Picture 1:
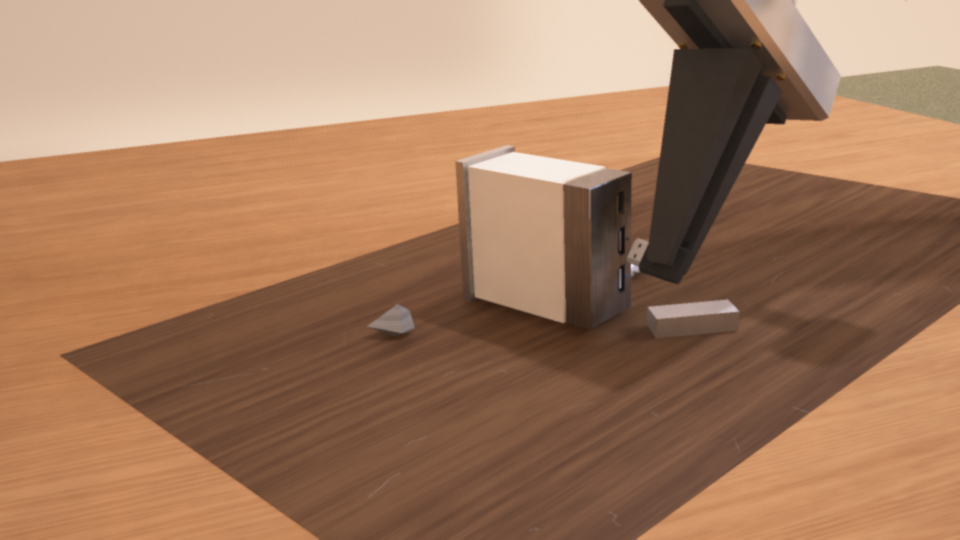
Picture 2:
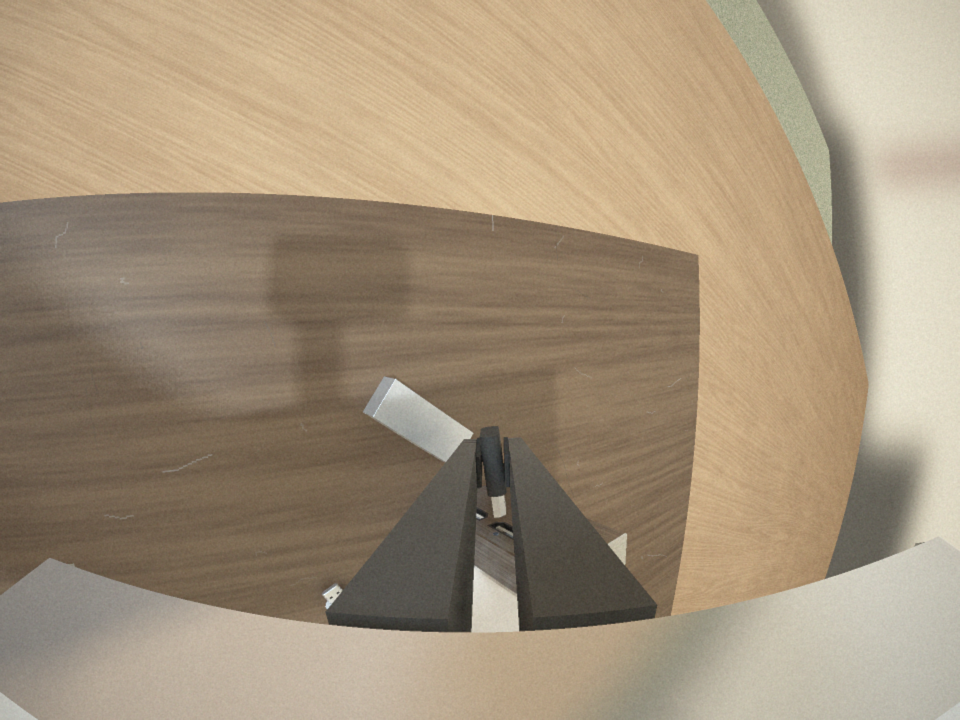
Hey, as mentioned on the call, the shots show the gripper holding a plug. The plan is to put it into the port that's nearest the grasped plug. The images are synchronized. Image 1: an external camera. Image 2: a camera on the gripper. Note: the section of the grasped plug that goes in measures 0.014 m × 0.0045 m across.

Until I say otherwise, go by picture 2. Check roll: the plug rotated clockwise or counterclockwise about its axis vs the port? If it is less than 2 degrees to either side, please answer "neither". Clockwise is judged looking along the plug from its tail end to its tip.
Clockwise
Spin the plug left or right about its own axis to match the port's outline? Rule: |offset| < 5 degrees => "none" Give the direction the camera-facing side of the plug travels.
Right
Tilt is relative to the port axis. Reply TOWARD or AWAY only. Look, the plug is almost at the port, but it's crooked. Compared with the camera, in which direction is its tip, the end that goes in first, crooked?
TOWARD
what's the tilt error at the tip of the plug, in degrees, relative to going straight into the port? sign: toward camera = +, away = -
+5°
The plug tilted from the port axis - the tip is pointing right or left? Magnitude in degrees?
Right, 3 degrees
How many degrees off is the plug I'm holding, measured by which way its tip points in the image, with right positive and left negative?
3°
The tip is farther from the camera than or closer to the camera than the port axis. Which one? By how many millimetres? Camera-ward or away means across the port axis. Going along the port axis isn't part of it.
Farther, 2.9 mm
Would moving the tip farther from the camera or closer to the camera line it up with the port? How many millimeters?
Closer, 2.9 mm
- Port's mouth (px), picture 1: (621, 241)
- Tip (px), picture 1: (632, 250)
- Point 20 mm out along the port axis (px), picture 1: (653, 248)
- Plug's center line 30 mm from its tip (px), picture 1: (680, 266)
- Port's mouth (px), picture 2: (506, 529)
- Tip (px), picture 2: (500, 510)
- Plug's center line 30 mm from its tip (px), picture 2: (490, 435)
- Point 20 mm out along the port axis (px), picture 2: (503, 482)
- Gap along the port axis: 7.1 mm
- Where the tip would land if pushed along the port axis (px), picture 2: (501, 526)
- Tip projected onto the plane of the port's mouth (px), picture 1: (621, 247)
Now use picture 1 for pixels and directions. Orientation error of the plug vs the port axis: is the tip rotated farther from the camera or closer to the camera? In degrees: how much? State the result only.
Closer, 2 degrees
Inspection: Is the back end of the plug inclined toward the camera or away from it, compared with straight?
The back end is inclined 2° away from the camera.
